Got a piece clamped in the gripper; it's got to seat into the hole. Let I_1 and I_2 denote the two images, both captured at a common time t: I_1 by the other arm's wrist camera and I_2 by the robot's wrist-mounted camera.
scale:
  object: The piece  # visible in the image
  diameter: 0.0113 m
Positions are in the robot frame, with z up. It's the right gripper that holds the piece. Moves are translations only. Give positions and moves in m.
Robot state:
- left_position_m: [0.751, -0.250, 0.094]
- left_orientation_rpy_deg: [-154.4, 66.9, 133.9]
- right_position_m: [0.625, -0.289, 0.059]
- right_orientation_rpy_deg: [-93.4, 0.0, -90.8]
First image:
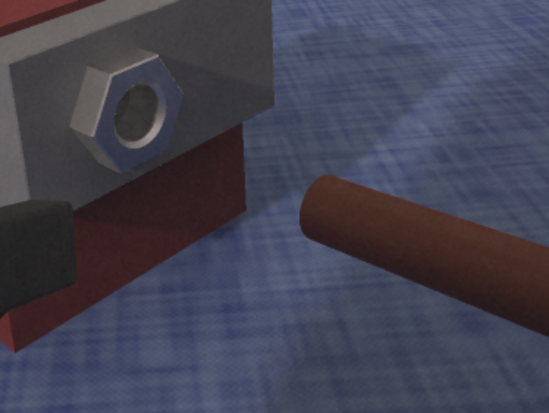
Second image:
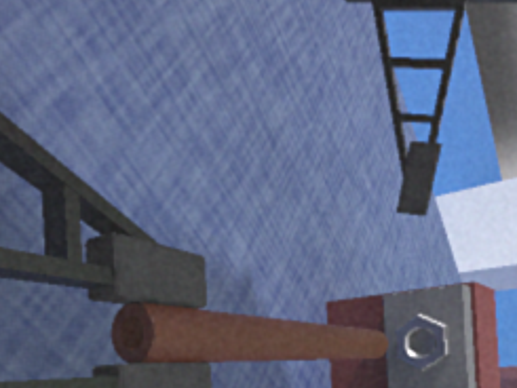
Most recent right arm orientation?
[-93.4, 0.0, -90.8]
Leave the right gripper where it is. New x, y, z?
[0.625, -0.289, 0.059]
